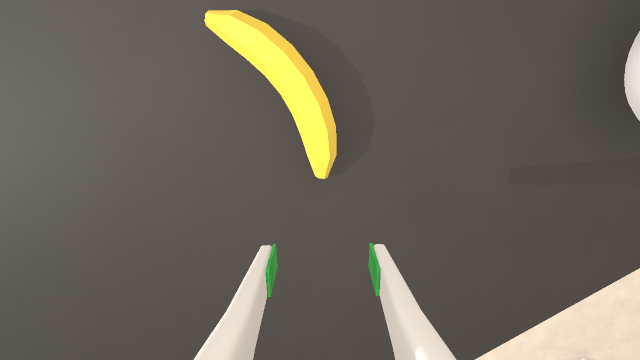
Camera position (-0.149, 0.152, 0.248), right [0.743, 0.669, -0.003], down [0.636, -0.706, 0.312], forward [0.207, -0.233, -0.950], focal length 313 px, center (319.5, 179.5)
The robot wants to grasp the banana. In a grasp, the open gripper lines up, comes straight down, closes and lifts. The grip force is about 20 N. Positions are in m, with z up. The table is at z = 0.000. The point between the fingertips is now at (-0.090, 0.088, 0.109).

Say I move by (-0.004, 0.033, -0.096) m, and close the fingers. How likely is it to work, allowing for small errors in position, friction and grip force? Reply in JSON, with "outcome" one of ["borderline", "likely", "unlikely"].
{"outcome": "unlikely"}

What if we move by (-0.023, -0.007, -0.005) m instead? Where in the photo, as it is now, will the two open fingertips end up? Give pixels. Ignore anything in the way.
(234, 232) and (325, 231)

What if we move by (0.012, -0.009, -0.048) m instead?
(290, 235) and (360, 235)

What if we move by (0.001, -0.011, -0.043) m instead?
(276, 232) and (348, 231)

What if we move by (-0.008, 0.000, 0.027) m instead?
(253, 278) and (364, 277)

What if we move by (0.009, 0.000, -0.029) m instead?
(294, 238) and (372, 237)

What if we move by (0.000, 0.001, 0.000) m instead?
(278, 254) and (370, 253)

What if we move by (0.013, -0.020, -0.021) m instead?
(276, 270) and (355, 270)
